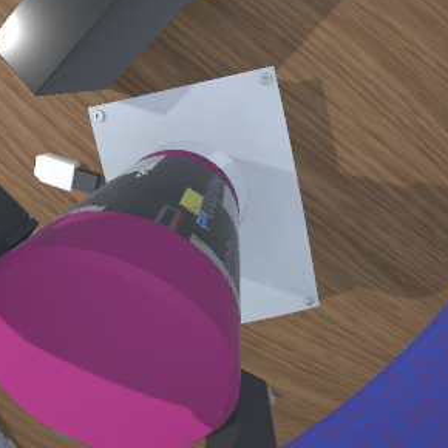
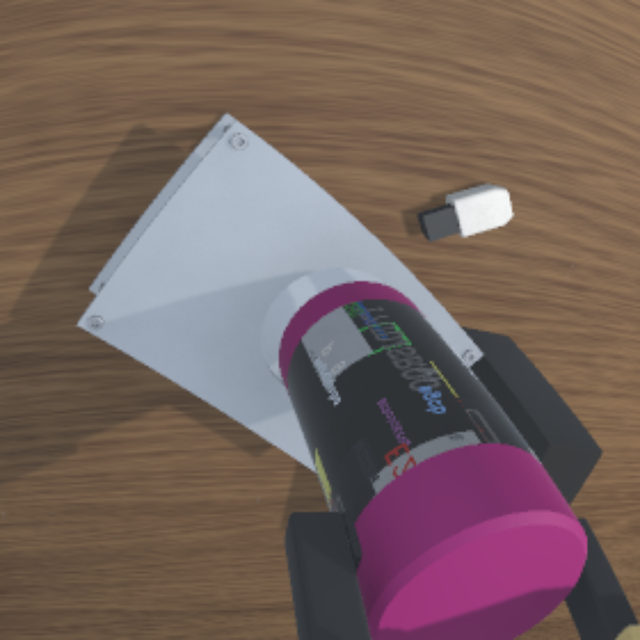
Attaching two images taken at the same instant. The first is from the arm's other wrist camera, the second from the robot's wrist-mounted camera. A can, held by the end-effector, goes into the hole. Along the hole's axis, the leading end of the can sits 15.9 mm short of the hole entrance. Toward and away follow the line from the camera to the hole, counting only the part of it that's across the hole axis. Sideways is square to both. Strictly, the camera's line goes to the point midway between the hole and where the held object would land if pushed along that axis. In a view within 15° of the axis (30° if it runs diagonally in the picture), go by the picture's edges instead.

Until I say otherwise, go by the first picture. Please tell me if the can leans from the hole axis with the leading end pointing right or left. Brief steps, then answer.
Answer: Leading end at (176, 209)
50 mm back along its center line: (155, 250)
If it were straight, that would be at (160, 254)
The difference has a component of 6.0 px left
At about 2.75 px/mm, that's 6.0 / 2.75 = 2.2 mm
Its rear end leans asin(2.2 / 50) = 3° that way, so its leading end points right
Answer: right

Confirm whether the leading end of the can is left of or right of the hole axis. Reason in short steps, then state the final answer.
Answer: Leading end at (176, 209), hole at (188, 198)
Gap along the axis ≈ 15.9 mm
Pushed straight in, it lands at (180, 199)
Its miss has a component of 7.1 px left
Scale that way ≈ 1.89 px/mm
Offset = 7.1 / 1.89 = 3.8 mm
Answer: left
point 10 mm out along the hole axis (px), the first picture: (186, 204)
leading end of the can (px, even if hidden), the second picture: (353, 350)
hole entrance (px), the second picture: (335, 337)
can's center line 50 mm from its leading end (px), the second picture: (398, 427)
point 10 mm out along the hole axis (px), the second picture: (341, 349)
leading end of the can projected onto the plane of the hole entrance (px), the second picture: (343, 331)

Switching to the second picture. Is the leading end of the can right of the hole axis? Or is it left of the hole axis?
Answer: right

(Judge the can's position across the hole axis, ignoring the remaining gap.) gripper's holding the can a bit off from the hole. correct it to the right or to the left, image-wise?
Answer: to the left
